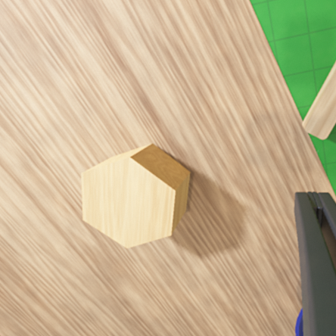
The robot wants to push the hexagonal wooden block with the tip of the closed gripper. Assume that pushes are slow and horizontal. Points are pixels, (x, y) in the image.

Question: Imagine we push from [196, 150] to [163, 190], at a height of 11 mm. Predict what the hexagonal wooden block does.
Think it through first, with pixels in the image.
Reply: In the image, it goes mostly down.
The center of mass is at [140, 194]. Projected to the push's height, it's at [145, 189].
The push's line passes right of the center of mass.
Pushing down, right of the center of mass, turns it clockwise.
Answer: It slides, and turns clockwise by about 20° (seen from above).
